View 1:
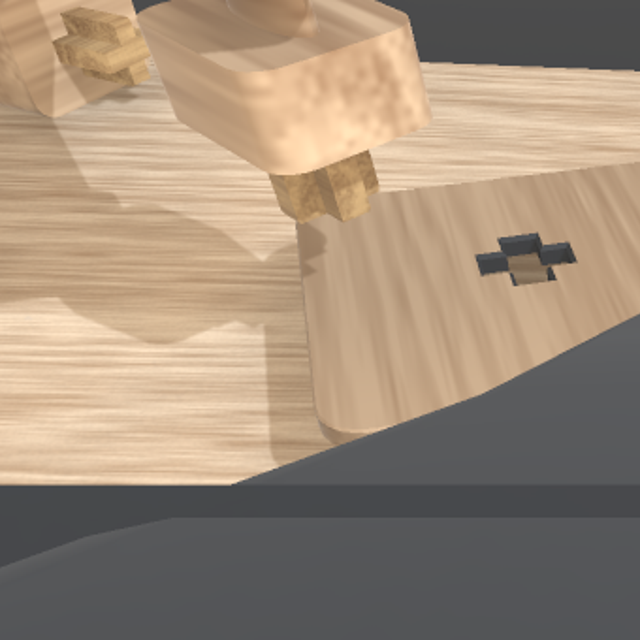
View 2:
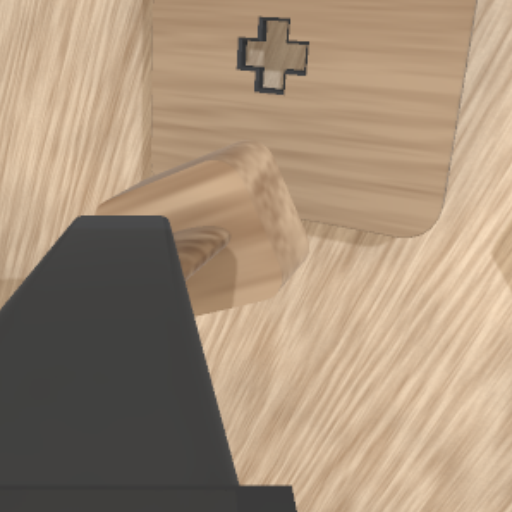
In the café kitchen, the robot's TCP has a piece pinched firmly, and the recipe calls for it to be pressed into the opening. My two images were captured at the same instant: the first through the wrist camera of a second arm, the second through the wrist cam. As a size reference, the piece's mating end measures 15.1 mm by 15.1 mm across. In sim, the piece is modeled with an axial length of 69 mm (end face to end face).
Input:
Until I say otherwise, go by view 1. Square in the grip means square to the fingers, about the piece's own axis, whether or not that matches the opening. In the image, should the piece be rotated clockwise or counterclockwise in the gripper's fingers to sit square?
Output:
clockwise
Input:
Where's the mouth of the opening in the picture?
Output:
[526, 258]
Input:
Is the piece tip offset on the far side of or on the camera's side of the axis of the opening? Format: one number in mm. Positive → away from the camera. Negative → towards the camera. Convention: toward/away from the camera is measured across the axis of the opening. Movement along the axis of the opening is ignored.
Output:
-3.5
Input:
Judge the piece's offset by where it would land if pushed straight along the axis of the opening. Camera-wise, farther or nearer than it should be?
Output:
Nearer
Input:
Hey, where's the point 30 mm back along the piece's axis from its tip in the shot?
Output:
[273, 21]
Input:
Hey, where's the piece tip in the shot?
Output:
[332, 202]
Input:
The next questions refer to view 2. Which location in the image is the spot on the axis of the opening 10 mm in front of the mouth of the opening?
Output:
[255, 60]
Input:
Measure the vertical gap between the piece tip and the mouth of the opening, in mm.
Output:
17.2 mm
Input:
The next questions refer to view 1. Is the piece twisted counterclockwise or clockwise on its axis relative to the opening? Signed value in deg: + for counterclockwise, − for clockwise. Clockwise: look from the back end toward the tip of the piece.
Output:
+28
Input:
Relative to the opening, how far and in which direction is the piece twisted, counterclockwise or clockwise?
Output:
It's twisted 28° counterclockwise.
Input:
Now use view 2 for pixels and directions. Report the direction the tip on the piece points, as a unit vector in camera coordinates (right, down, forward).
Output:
[0.49, -0.33, 0.81]
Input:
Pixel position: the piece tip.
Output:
[245, 199]
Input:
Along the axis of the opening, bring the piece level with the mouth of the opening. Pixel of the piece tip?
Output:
[272, 181]
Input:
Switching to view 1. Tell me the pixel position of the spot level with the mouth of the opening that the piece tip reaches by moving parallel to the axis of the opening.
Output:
[355, 290]
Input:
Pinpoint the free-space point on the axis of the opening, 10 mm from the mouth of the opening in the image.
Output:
[519, 210]
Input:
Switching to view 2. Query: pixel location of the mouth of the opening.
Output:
[271, 56]
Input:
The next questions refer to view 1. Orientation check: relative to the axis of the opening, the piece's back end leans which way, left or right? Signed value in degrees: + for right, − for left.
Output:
-3
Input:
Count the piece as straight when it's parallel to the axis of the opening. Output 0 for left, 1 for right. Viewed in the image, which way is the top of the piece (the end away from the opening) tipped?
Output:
0
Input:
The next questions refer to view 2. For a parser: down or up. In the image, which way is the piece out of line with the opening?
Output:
down
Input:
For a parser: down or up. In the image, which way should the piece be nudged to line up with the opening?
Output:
up
